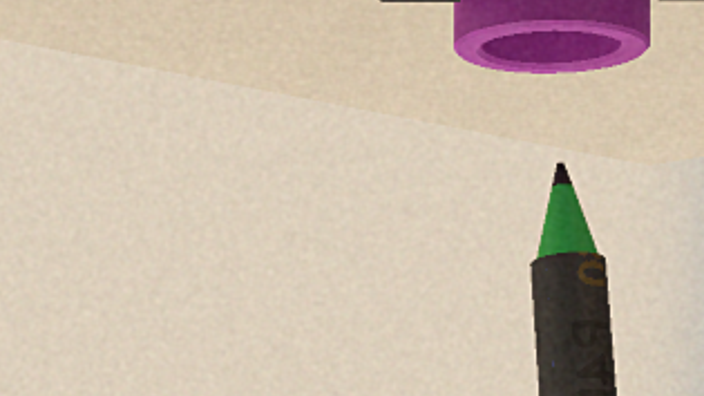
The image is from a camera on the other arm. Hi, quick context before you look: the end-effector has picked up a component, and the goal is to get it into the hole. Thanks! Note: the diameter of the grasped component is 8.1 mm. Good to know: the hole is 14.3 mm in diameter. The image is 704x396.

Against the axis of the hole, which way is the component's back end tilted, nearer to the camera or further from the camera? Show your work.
If it were straight, the component would be seen about 80° from end-on
It's seen about 72° from end-on
Its back end leans 80 - 72 = 8° nearer to the camera, so its leading end points further from the camera
Answer: nearer
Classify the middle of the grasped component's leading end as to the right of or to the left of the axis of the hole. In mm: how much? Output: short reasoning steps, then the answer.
Leading end at (560, 163), hole at (550, 51)
Gap along the axis ≈ 10.1 mm
Pushed straight in, it lands at (561, 71)
Its miss has a component of 10.5 px to the right
Scale that way ≈ 9.5 px/mm
Offset = 10.5 / 9.5 = 1.1 mm
Answer: right, 1.1 mm
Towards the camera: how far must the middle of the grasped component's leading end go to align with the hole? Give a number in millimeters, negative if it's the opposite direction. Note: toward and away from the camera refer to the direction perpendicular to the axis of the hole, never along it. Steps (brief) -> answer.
Leading end at (560, 163), hole at (550, 51)
Gap along the axis ≈ 10.1 mm
Pushed straight in, it lands at (561, 71)
Its miss has a component of 20.8 px further from the camera
Scale that way ≈ 2.34 px/mm
Offset = 20.8 / 2.34 = 8.9 mm
Answer: 8.9
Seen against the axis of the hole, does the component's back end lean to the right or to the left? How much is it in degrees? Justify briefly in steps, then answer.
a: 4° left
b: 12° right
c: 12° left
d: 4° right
Leading end at (560, 163)
20 mm back along its center line: (573, 343)
If it were straight, that would be at (559, 346)
The difference has a component of 14.5 px to the right
At about 9.42 px/mm, that's 14.5 / 9.42 = 1.5 mm
Its back end leans asin(1.5 / 20) = 4° that way, so its leading end points to the left
Answer: d
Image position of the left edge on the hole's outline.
(481, 52)
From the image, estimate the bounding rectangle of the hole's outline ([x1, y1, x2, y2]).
[481, 32, 620, 67]
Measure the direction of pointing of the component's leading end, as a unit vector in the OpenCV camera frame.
[-0.04, -0.98, 0.21]
